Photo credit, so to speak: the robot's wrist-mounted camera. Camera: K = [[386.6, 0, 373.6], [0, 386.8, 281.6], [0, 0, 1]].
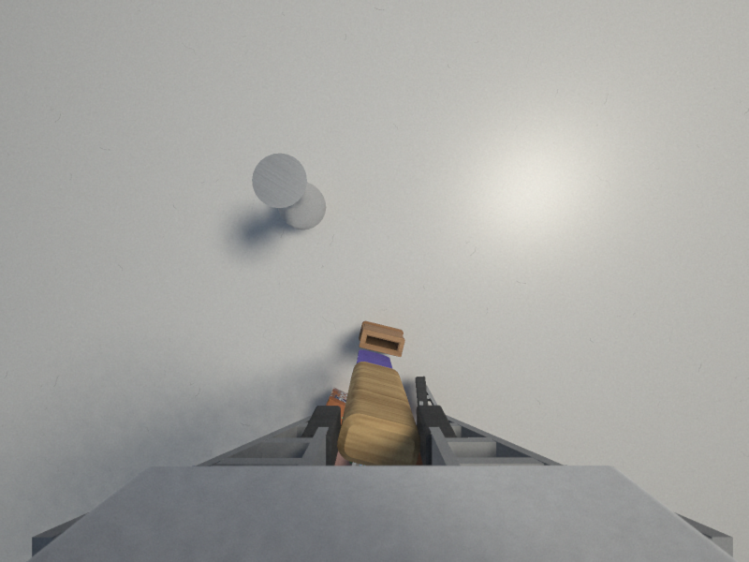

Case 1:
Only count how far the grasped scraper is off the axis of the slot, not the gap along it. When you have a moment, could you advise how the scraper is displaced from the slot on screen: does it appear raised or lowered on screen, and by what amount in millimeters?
Lowered, 3.4 mm
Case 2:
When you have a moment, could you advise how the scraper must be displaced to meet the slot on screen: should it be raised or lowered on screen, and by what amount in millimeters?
Raised, 3.4 mm
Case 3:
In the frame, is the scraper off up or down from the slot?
down
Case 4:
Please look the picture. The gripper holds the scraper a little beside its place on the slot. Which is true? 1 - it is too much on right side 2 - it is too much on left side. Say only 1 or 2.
2
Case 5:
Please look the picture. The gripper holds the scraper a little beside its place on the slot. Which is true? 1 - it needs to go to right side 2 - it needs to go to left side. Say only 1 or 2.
1
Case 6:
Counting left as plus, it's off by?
5.8 mm
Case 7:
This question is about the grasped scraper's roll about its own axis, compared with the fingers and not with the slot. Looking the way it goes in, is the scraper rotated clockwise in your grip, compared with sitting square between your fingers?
Yes
